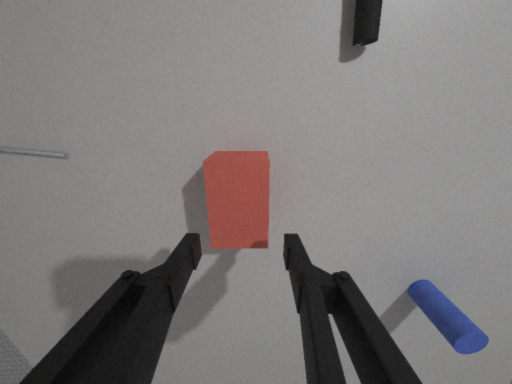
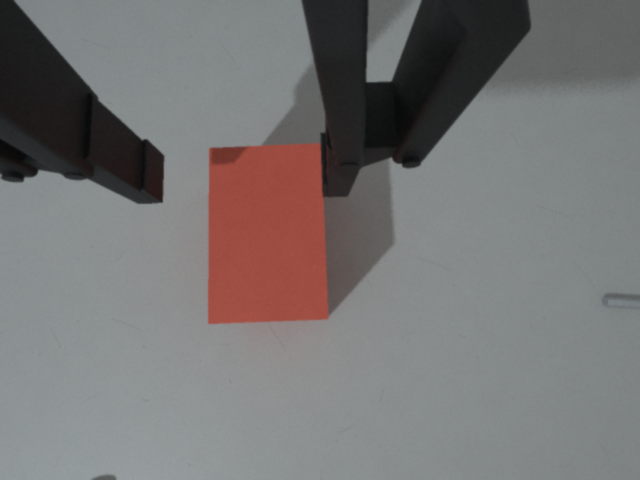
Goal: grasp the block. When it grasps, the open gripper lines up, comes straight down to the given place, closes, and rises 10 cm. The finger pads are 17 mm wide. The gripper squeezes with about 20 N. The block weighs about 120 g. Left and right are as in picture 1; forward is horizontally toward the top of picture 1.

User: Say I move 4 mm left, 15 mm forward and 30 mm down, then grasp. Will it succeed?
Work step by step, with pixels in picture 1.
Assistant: Open fingertips: (204, 203) and (274, 203)
Their height above the table: 38 mm
Way in: clear.
The fingers overlap it by 5 mm from their tips.
Width at the pads: 44 mm
Once gripped, the pads press on it head-on.
Weight: about 120 g
Center of mass: (240, 197), 2 mm horizontally from the middle of where it's gripped
The pads can hold that.
Answer: Yes

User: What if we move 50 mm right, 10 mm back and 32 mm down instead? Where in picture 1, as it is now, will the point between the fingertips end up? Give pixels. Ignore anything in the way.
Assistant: (307, 232)

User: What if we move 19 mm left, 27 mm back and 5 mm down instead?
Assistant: (217, 272)

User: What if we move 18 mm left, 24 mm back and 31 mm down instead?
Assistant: (223, 247)

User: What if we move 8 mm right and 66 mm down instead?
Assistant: (256, 203)

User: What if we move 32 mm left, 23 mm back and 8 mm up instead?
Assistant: (192, 281)

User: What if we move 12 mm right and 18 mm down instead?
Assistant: (260, 230)

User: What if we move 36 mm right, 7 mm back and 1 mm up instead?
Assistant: (297, 254)

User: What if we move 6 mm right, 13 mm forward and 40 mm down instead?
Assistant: (253, 201)
